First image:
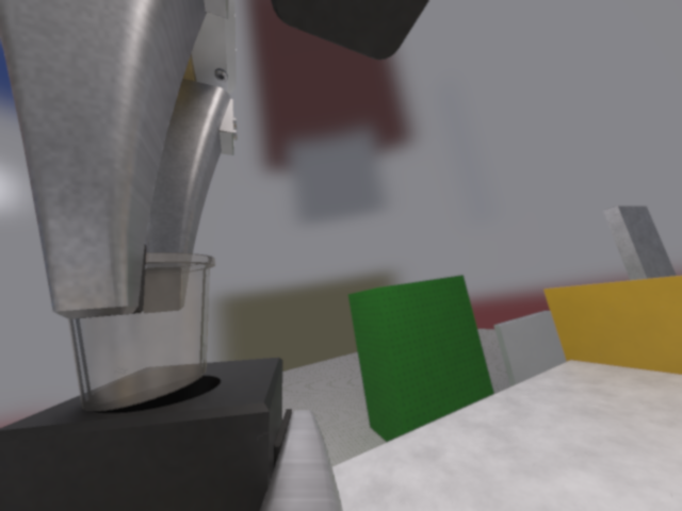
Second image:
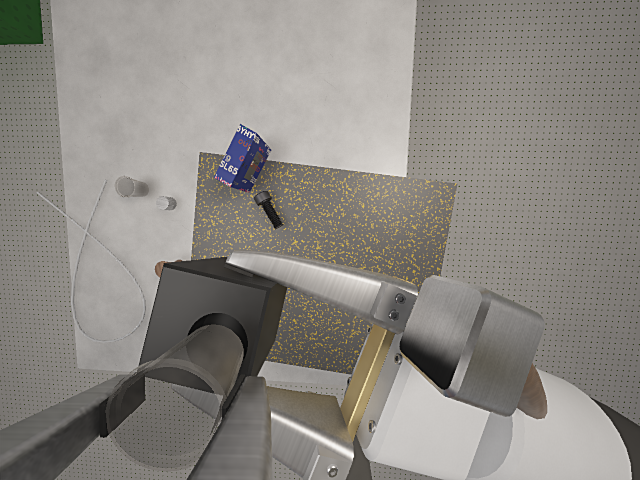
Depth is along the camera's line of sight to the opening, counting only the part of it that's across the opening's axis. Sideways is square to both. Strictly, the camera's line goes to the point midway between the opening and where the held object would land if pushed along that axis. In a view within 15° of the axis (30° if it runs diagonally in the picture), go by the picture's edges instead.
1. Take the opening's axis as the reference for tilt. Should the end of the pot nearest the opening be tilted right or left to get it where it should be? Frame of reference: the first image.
left
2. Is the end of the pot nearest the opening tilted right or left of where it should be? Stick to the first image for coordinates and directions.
right
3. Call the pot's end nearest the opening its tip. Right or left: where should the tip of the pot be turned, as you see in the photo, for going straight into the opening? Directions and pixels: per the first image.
left
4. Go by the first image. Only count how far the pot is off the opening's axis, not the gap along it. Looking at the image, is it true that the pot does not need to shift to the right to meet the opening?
No
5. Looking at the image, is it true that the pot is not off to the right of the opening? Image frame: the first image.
Yes
